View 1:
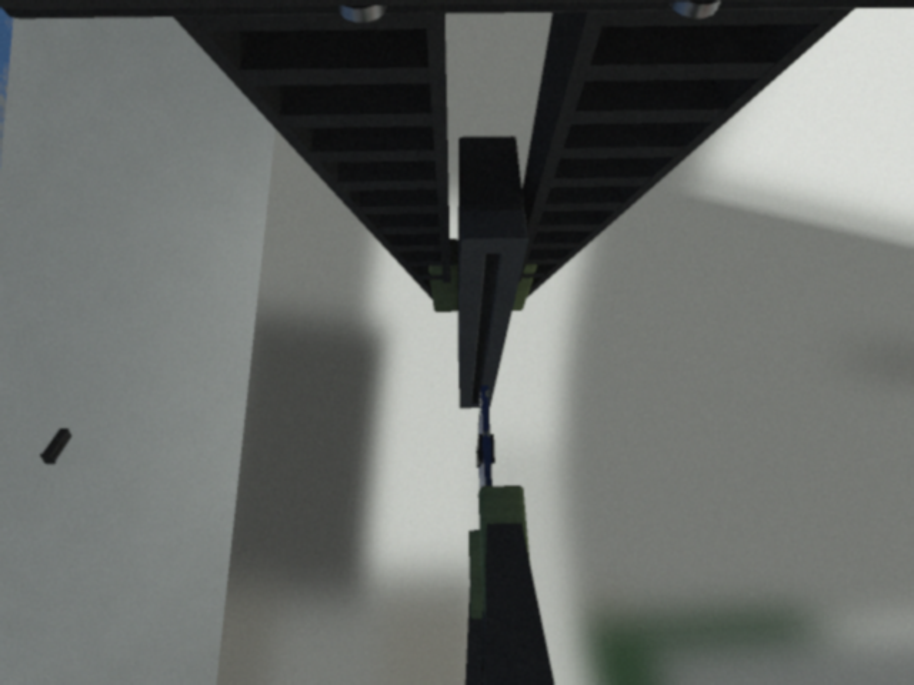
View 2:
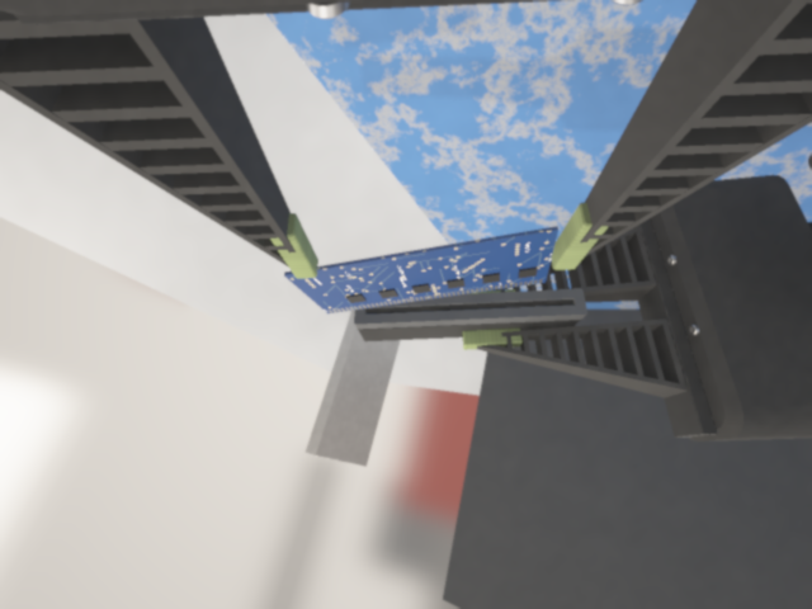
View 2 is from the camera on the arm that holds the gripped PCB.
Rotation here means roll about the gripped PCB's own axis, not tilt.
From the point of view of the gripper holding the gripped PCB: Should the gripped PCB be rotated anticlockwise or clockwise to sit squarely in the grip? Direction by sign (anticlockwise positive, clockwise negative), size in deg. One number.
-2

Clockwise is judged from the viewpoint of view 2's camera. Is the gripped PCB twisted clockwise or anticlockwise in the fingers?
Anticlockwise

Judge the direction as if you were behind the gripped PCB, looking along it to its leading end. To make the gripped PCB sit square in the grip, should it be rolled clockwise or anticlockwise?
Clockwise
